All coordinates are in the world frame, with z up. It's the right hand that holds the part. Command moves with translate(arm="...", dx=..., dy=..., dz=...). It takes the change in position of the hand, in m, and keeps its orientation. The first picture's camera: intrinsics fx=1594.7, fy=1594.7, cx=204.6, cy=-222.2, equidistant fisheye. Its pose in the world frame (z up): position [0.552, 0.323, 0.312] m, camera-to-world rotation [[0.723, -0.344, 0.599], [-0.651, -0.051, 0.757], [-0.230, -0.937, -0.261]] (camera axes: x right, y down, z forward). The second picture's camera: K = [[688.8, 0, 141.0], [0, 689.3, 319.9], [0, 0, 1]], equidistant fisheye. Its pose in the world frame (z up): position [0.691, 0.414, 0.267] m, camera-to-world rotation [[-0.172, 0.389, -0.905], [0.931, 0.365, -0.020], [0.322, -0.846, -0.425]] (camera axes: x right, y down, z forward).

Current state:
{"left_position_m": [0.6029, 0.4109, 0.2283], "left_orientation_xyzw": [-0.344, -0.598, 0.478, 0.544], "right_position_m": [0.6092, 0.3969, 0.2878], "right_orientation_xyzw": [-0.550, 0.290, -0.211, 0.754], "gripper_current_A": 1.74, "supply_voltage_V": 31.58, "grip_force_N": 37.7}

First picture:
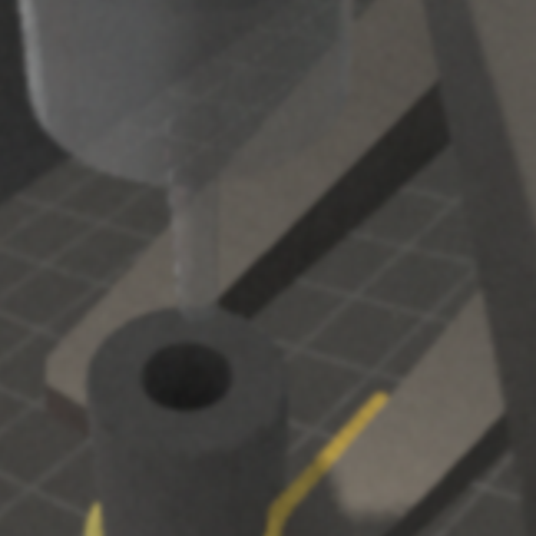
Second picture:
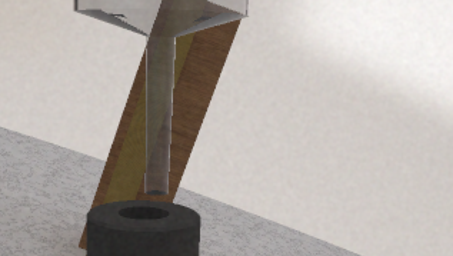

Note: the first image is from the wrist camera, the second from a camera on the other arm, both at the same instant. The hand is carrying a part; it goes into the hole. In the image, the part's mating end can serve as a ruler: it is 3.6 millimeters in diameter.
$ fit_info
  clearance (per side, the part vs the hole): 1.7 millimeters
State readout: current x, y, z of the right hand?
[0.6092, 0.3969, 0.2878]

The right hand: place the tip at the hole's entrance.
translate(arm="right", dx=-0.0033, dy=-0.0009, dz=-0.0041)
